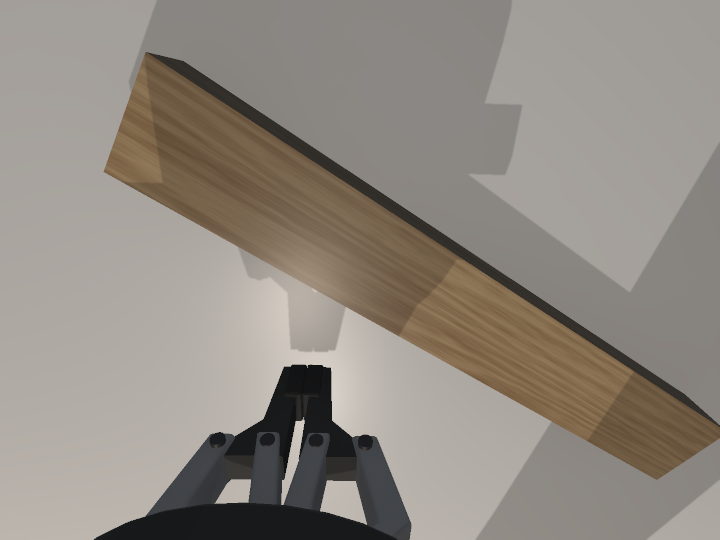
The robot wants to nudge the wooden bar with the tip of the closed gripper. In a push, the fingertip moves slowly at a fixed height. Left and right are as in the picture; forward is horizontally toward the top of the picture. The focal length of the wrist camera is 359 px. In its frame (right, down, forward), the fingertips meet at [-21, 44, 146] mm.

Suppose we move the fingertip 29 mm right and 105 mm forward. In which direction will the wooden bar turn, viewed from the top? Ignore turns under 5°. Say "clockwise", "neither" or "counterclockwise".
clockwise

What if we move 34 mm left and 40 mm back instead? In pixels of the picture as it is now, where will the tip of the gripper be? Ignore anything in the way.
[238, 446]

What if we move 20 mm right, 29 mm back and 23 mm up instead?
[357, 478]

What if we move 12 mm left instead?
[279, 377]
